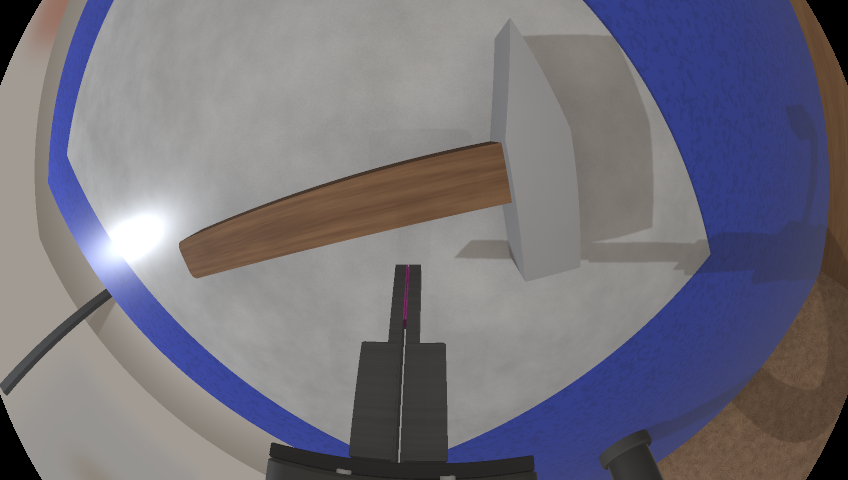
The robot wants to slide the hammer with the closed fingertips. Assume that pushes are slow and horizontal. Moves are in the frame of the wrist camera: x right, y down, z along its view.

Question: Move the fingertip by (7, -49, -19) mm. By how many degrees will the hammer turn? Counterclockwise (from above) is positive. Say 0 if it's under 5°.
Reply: -24

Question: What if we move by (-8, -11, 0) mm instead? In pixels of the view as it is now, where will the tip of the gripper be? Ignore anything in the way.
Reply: (394, 250)

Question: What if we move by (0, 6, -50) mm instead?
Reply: (401, 302)
